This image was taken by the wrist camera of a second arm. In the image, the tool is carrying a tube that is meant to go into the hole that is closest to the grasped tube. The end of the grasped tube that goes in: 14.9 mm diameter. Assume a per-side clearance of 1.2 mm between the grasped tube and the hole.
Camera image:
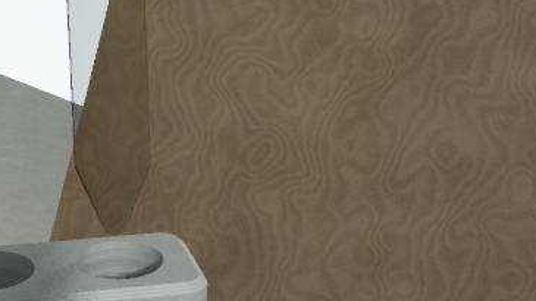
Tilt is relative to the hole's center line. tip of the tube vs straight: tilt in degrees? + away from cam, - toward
-6°
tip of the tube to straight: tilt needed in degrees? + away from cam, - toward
+6°
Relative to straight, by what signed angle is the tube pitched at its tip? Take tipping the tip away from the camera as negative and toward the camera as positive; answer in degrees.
+6°
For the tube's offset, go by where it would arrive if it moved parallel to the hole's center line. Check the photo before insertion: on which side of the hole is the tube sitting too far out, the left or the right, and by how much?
The left, 0.7 mm
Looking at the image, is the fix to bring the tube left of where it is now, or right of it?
The fix is to bring it right.
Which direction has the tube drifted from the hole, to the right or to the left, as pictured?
It has drifted to the left.
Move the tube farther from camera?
No
